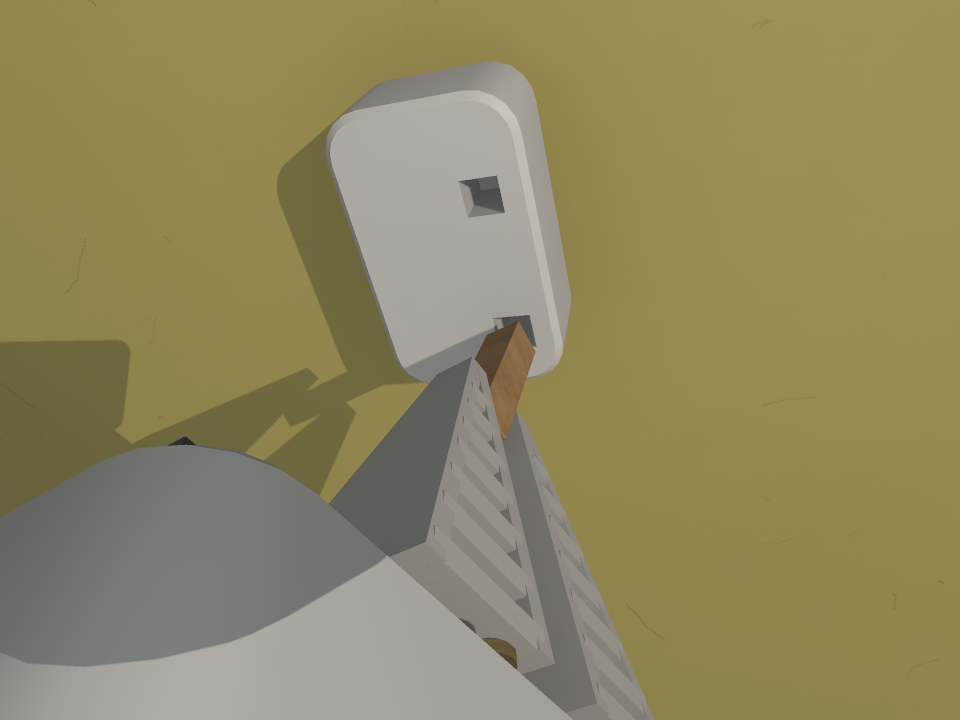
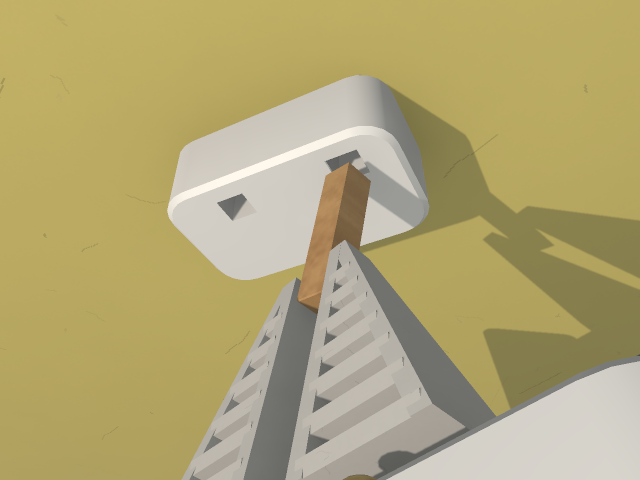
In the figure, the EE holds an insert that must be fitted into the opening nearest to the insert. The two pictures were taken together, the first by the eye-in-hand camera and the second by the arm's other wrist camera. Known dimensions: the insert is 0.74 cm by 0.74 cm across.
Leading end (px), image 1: (511, 342)
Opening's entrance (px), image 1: (513, 333)
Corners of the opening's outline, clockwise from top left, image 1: (492, 319), (528, 315), (535, 347), (499, 350)
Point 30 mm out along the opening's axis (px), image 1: (487, 426)
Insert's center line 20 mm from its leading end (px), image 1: (492, 386)
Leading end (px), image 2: (348, 177)
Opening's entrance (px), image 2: (347, 167)
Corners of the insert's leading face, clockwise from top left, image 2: (325, 174), (349, 161), (371, 180), (347, 192)
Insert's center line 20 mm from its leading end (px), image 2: (334, 245)
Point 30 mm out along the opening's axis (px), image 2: (352, 267)
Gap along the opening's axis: 4 mm
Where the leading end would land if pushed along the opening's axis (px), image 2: (347, 167)
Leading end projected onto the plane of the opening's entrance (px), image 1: (514, 333)

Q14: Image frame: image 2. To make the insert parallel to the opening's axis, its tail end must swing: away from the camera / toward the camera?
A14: Toward

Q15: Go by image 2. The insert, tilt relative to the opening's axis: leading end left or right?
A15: Right

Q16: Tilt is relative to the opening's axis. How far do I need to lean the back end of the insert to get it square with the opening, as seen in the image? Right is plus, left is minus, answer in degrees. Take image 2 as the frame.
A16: 10.2°

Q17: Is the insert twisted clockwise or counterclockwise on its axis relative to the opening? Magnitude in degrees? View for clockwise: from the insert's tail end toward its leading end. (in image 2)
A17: Counterclockwise, 18.6°

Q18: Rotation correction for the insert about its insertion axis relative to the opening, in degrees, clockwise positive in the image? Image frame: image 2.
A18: +18.6
